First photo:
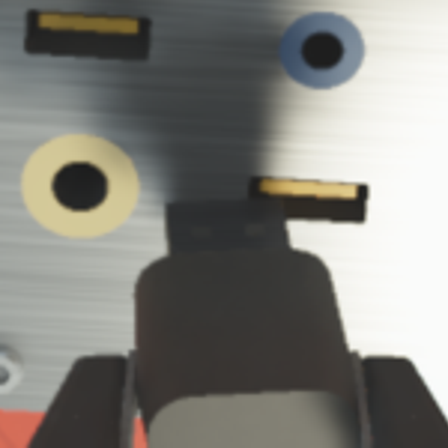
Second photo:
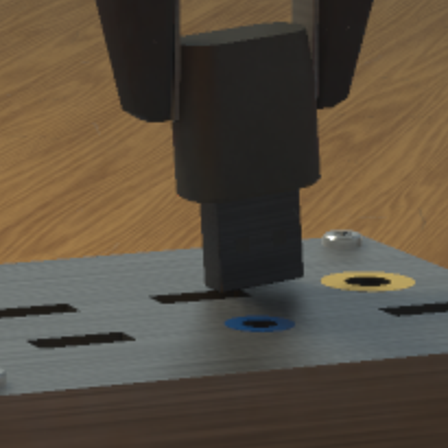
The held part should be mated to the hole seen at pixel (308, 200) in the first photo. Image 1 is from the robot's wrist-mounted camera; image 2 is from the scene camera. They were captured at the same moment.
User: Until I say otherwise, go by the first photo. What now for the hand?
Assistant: Tilt the held part's back end 5 degrees left, pivoting on its tip. Twist it 4 degrees clockwise, as seen from its back end. Move the held part 8.7 mm right and 1.3 mm to the near side. Then push it straight in.

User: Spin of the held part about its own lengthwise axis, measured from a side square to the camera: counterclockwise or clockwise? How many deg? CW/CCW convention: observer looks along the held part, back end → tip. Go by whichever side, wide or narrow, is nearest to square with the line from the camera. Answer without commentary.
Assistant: clockwise, 7 degrees
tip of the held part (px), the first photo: (223, 218)
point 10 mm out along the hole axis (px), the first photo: (313, 258)
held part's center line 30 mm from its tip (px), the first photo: (251, 424)
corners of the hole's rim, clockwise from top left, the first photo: (249, 175), (371, 183), (366, 225), (245, 218)
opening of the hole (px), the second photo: (200, 296)
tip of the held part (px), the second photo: (254, 282)
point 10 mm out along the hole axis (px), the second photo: (201, 217)
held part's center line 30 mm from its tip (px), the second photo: (240, 47)
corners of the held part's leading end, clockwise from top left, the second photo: (204, 287), (287, 271), (305, 277), (221, 294)
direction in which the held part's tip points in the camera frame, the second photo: [0.07, 0.98, 0.20]
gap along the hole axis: 0.6 mm
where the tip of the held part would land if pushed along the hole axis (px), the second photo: (254, 287)
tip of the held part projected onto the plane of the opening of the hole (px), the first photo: (223, 214)

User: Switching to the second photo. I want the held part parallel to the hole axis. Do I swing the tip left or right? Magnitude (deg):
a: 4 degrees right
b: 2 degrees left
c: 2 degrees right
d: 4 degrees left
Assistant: d

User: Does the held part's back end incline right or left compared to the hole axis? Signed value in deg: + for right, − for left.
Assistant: -4
